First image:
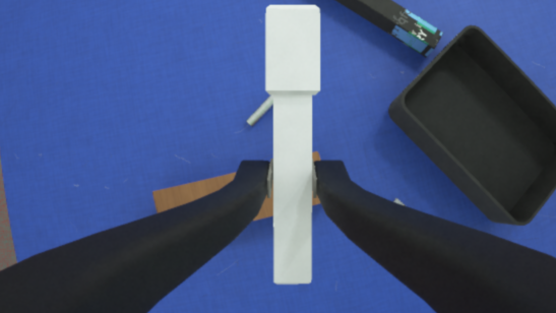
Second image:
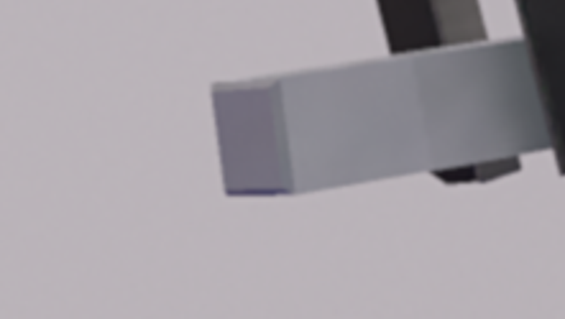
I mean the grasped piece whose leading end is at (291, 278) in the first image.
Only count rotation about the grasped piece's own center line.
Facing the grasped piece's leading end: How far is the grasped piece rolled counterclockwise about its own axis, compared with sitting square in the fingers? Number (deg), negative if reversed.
-2.3
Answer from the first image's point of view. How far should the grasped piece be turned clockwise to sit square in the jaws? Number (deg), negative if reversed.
+2.3
